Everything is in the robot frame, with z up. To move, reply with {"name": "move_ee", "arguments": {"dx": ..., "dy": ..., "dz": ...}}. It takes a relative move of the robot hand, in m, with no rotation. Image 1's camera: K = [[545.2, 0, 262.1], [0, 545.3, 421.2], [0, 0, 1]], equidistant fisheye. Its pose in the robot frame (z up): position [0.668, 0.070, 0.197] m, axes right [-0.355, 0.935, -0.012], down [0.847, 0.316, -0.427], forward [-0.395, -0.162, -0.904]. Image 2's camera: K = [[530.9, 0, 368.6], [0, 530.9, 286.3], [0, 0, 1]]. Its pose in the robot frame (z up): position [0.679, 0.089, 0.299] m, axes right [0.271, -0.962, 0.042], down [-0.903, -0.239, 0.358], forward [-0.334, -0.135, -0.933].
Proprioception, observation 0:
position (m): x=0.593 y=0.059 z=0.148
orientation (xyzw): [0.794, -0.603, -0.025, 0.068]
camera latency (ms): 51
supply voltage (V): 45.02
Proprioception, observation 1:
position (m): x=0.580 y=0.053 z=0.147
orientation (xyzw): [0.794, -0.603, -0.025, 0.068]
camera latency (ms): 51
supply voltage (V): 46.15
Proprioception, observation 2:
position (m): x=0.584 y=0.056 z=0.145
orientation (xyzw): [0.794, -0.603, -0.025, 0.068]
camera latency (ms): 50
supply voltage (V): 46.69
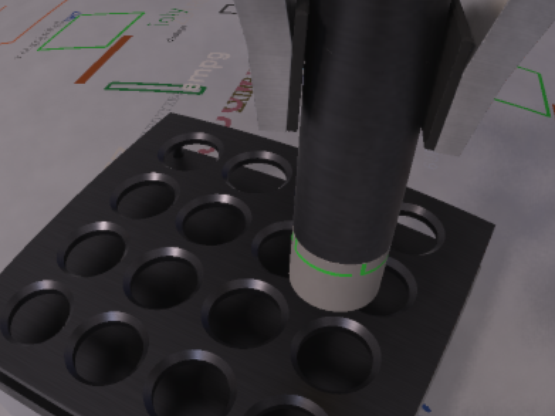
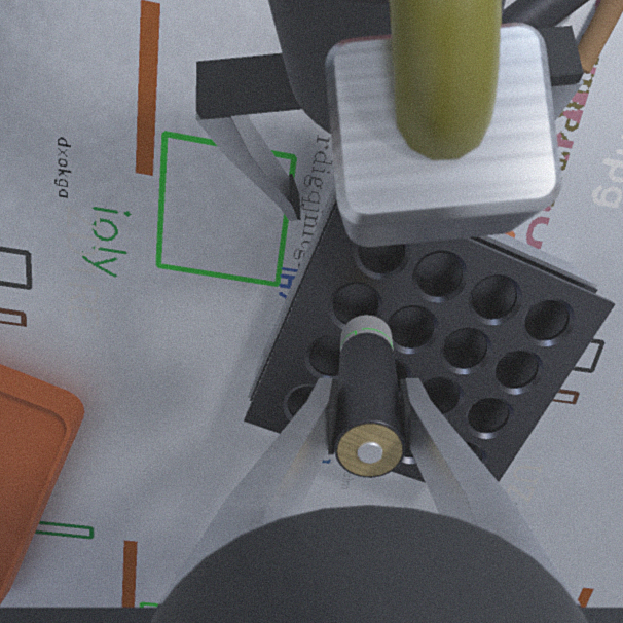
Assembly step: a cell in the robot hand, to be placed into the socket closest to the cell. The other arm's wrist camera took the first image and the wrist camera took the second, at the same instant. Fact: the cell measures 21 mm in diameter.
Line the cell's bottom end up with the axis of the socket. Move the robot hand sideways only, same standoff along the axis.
{"name": "move_ee", "arguments": {"dx": -0.002, "dy": 0.003, "dz": 0.000}}
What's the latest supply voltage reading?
46.69 V
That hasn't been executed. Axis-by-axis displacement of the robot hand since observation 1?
x=0.004 y=0.003 z=-0.002
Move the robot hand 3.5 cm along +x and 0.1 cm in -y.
{"name": "move_ee", "arguments": {"dx": 0.035, "dy": -0.001, "dz": 0.000}}
